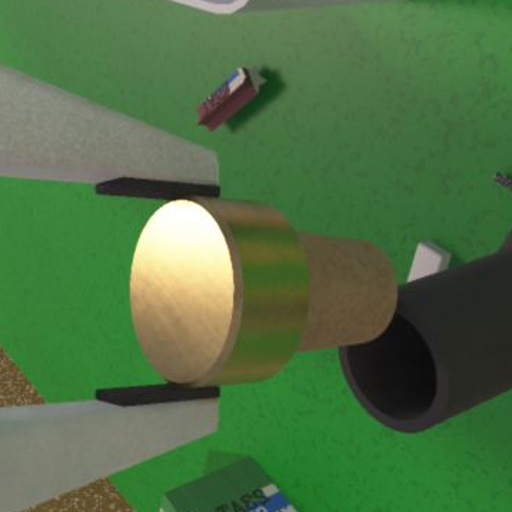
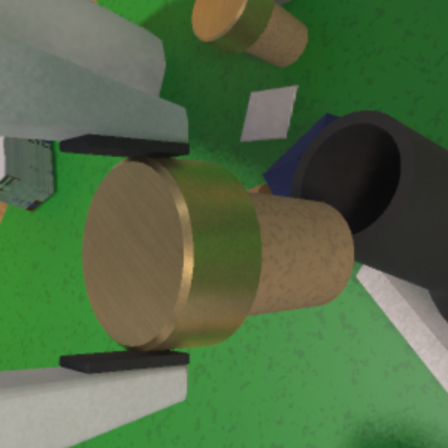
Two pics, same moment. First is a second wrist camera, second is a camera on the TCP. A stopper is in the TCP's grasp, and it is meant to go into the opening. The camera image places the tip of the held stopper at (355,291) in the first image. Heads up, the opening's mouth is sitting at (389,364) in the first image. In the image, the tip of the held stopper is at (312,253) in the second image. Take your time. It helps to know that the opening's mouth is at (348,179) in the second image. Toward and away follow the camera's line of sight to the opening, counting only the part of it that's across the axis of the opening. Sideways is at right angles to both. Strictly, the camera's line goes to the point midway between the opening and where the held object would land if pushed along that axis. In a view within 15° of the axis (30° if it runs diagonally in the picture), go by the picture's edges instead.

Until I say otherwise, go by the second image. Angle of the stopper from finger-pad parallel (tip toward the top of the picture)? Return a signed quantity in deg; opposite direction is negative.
0
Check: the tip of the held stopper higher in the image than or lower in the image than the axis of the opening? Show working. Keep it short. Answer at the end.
Tip at (312,253), opening at (348,179)
Gap along the axis ≈ 6.0 mm
Pushed straight in, it lands at (332,261)
Its miss has a component of 81.0 px toward the bottom of the picture
Scale that way ≈ 5.13 px/mm
Offset = 81.0 / 5.13 = 15.8 mm
=> lower
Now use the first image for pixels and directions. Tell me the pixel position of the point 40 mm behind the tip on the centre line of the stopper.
(187,291)
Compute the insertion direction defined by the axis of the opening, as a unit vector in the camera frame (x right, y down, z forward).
[0.85, -0.24, 0.47]
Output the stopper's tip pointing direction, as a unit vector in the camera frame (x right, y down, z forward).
[0.84, 0.00, 0.54]
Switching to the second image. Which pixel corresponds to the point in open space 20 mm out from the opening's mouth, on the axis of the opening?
(281,147)
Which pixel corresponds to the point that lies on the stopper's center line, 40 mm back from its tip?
(139,253)
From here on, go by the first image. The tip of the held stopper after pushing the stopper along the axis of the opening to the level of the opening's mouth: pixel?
(377,284)
